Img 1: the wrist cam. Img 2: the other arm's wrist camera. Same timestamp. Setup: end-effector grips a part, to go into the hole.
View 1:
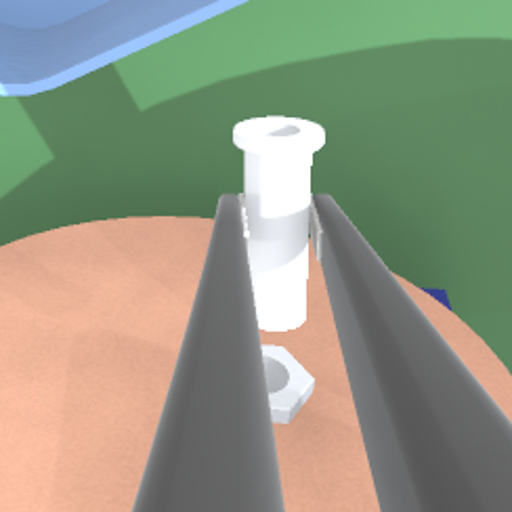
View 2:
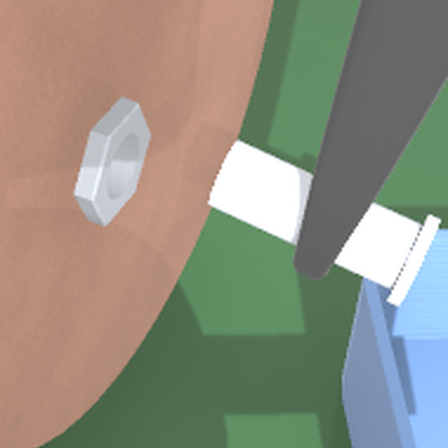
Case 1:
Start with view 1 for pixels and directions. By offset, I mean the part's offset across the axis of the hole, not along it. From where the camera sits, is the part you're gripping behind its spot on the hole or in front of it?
In front
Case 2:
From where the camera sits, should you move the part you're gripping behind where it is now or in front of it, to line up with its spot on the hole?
Behind
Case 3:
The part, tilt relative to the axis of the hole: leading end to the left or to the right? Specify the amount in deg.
right, 6°
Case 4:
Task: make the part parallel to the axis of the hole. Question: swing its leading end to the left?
yes
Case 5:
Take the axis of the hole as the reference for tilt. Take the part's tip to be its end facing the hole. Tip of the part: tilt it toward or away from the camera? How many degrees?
Away, 10°
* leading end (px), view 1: [273, 316]
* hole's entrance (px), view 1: [258, 373]
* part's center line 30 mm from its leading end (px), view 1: [278, 150]
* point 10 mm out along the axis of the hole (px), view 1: [265, 330]
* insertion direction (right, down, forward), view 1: [-0.08, 0.87, 0.48]
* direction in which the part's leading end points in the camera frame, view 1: [0.00, 0.95, 0.32]
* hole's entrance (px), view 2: [123, 166]
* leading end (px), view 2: [223, 172]
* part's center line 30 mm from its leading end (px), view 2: [398, 253]
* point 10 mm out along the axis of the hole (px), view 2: [178, 186]
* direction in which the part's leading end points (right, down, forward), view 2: [-0.90, -0.43, 0.07]
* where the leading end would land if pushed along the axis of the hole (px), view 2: [124, 137]
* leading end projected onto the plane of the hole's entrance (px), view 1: [261, 395]
